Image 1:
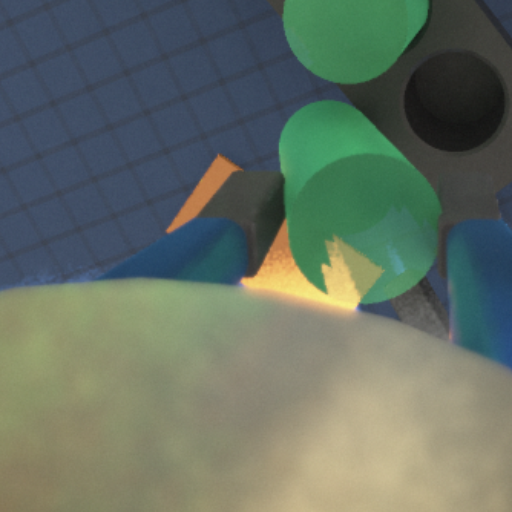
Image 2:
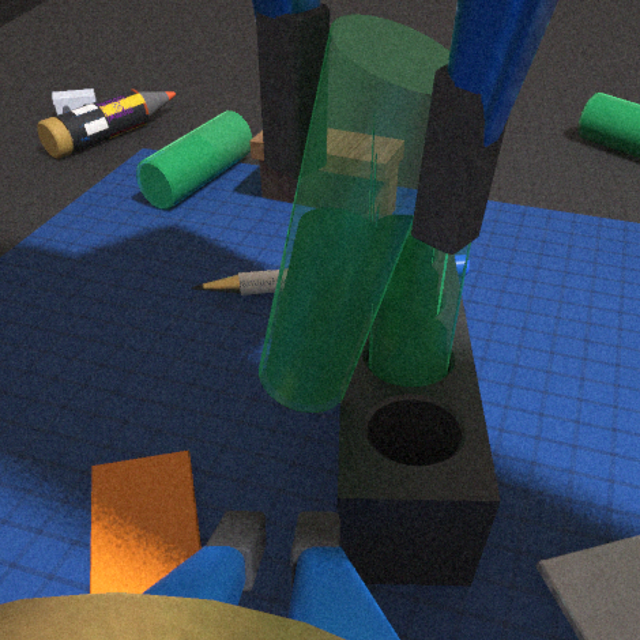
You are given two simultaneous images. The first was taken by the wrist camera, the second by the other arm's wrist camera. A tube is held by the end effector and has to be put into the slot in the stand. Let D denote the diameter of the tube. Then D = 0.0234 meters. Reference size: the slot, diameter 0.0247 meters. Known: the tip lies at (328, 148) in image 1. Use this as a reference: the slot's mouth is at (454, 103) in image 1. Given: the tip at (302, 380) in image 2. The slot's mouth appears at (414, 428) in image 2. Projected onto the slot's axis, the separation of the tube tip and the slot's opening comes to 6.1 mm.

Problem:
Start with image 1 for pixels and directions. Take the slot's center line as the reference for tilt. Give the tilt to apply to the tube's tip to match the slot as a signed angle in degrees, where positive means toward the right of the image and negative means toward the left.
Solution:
+16°
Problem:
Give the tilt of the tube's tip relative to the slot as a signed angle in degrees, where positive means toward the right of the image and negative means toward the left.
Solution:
-16°
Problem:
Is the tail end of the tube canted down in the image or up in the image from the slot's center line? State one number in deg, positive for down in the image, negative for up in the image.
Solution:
-5
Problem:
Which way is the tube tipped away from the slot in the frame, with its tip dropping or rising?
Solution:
dropping
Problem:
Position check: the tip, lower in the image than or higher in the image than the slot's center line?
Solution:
Lower
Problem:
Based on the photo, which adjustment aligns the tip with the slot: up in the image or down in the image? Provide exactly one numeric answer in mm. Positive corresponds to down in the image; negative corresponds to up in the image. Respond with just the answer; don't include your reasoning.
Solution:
-10.0
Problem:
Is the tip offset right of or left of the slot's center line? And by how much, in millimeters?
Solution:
Left, 30.0 mm
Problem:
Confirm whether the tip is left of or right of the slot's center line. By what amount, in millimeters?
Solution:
Left, 30.0 mm
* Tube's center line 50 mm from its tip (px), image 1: (350, 194)
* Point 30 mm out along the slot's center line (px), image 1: (448, 132)
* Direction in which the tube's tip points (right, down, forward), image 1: [-0.22, -0.21, 0.95]
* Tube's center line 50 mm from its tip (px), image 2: (356, 200)
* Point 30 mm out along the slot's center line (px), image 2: (429, 328)
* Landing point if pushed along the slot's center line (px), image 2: (303, 398)
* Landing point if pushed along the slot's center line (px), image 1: (333, 142)
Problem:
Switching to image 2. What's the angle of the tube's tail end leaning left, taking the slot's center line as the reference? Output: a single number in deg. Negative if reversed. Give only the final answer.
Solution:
-15
